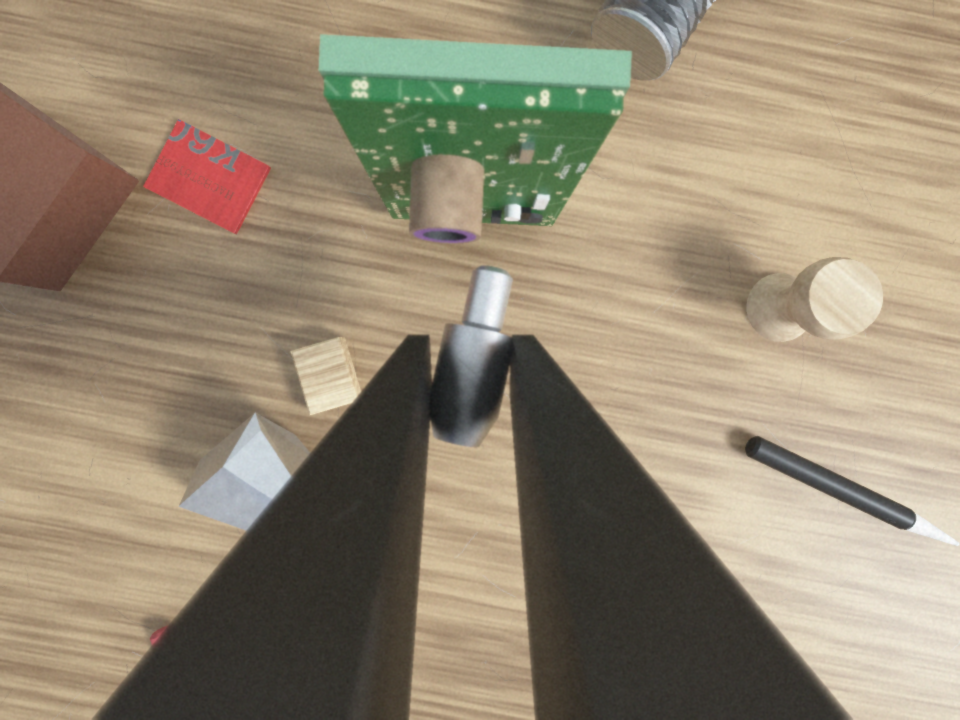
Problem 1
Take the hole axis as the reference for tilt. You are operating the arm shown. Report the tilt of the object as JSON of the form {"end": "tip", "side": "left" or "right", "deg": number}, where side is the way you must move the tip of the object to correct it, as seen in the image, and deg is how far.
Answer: {"end": "tip", "side": "left", "deg": 10}
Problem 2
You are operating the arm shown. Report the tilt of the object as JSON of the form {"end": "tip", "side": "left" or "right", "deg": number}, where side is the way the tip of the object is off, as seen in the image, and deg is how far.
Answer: {"end": "tip", "side": "right", "deg": 10}
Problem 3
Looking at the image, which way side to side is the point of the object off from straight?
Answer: Right
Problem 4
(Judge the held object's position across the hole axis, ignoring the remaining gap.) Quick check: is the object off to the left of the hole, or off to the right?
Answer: It's off to the right.
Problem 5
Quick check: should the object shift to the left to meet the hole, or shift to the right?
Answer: It should shift to the left.
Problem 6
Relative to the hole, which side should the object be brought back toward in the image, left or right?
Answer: Left
